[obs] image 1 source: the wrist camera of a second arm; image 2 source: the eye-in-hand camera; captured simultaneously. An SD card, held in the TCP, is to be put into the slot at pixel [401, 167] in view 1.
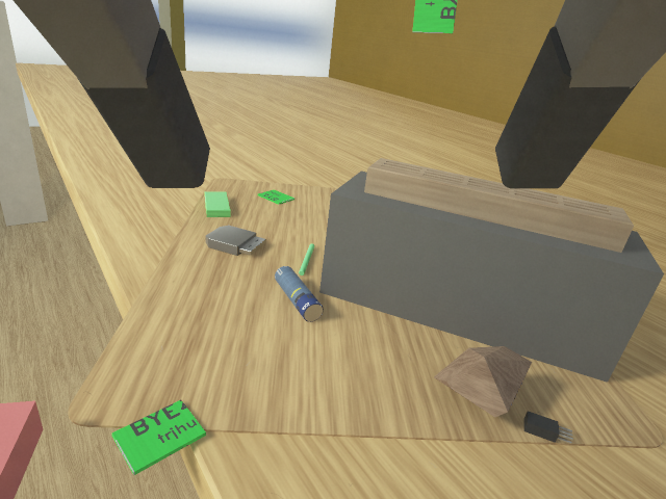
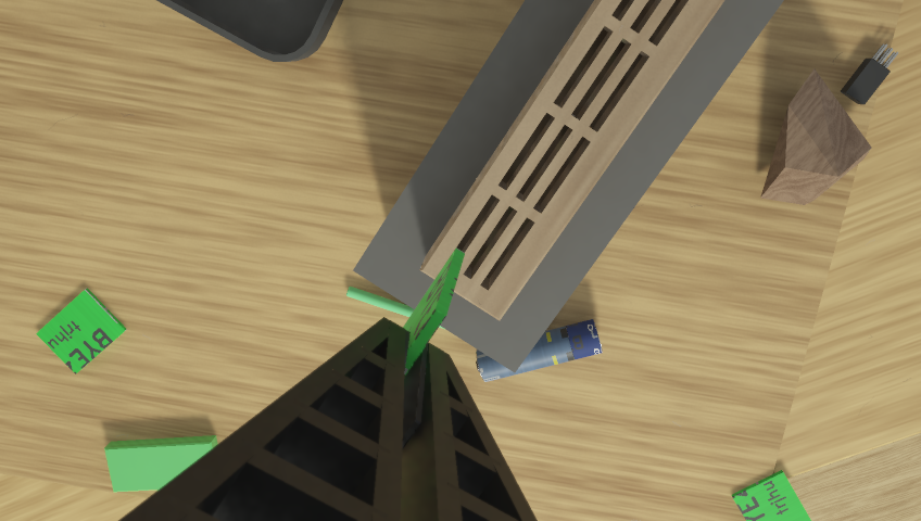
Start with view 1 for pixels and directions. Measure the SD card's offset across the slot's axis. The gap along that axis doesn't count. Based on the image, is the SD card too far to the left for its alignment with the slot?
No
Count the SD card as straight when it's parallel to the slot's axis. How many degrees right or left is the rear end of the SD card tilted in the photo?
5° left.
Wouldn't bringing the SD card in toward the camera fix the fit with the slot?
Yes
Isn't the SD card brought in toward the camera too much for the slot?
No
